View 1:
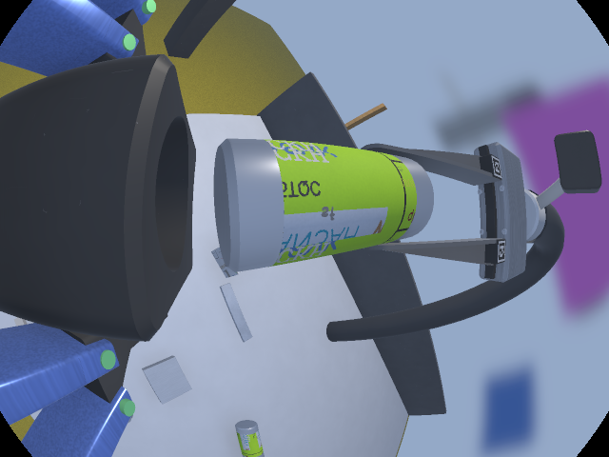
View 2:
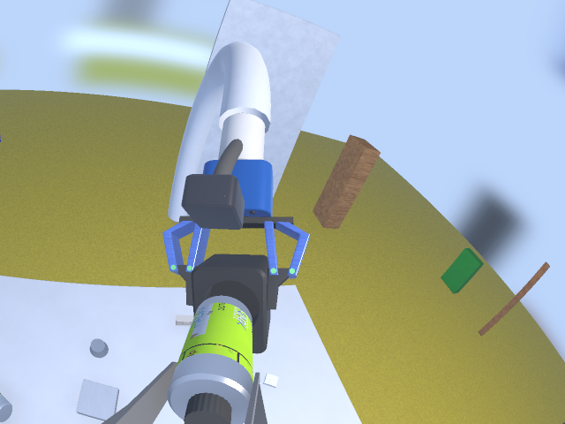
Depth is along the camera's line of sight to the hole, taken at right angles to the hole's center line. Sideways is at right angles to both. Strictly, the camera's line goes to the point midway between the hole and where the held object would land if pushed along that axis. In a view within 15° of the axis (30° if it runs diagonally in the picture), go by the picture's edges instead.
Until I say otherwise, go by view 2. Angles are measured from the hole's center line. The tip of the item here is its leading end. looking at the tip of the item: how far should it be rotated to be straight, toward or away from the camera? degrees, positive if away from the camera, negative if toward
+3°
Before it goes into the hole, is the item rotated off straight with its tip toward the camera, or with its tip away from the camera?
It's rotated with its tip toward the camera.
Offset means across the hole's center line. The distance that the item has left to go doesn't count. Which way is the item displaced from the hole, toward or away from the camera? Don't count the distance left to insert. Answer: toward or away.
away
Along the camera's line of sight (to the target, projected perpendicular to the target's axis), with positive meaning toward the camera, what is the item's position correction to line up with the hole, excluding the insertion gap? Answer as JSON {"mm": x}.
{"mm": 5.7}
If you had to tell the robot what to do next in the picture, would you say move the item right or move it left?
I'd say move it right.
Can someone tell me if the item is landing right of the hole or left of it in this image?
It's landing left of it.
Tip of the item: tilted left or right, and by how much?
Left by 9°
